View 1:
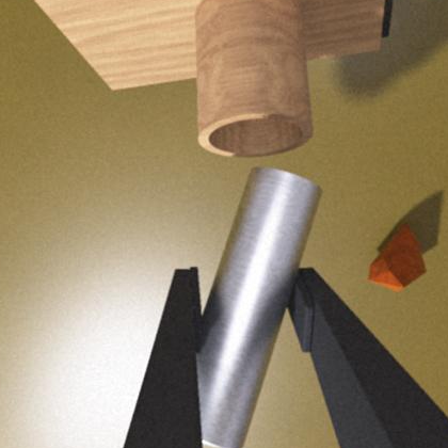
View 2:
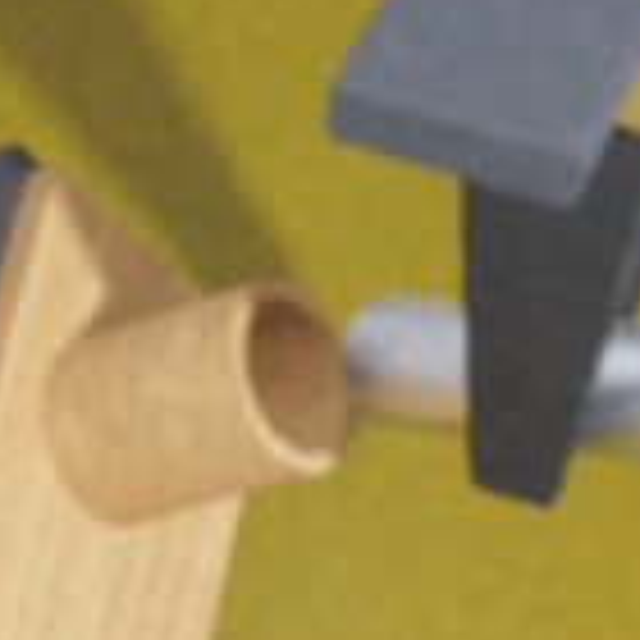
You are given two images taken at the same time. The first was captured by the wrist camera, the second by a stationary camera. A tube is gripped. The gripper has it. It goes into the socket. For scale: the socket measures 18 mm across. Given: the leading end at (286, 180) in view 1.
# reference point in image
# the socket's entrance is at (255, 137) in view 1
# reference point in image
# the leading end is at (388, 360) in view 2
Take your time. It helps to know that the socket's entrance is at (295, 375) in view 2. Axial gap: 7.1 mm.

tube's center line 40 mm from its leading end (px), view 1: (221, 380)
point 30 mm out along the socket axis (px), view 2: (515, 307)
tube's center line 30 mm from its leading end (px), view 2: (587, 386)
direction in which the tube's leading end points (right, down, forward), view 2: [-0.73, -0.18, 0.66]
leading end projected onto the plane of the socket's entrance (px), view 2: (338, 376)
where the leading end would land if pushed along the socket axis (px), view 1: (283, 147)
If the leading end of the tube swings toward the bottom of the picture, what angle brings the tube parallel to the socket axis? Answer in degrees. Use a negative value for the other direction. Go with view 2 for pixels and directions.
+17.1
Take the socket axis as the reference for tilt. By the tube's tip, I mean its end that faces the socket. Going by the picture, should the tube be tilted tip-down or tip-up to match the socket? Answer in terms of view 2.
tip-down
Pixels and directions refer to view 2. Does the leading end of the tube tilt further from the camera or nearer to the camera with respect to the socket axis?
further
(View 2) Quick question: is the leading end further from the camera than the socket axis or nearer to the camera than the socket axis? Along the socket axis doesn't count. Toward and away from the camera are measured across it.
further
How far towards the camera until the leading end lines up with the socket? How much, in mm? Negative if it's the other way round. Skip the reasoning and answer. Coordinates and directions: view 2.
+8.1
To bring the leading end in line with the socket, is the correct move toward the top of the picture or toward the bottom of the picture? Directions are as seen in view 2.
up
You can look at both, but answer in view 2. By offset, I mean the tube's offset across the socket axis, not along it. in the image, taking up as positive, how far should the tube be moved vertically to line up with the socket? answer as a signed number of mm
+1.5 mm
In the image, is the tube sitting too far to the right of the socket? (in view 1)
Yes
